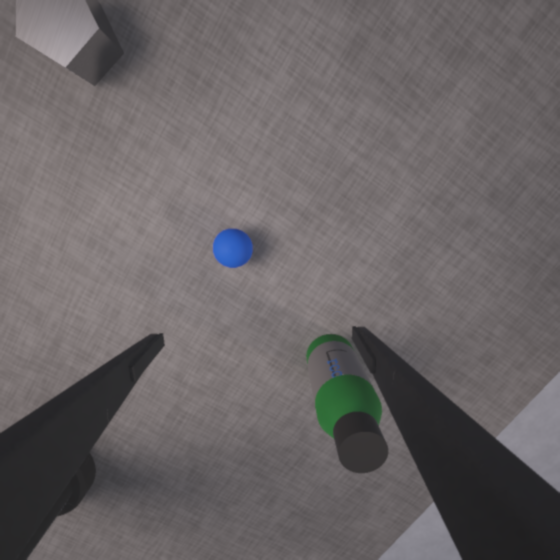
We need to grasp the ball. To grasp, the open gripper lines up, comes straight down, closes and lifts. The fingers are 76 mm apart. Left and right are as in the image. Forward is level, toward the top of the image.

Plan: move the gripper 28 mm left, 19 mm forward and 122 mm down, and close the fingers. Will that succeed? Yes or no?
Yes

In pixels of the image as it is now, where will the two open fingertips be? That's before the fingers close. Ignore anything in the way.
[183, 248] and [280, 245]
